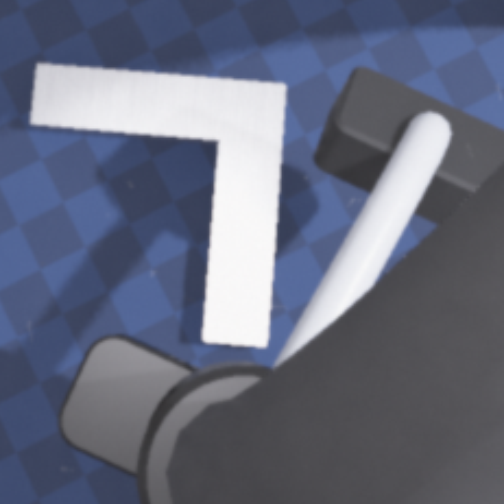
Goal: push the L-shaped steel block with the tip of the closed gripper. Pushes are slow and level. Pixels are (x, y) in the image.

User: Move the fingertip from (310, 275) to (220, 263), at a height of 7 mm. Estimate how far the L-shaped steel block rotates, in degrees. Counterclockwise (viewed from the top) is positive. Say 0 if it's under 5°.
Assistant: -18
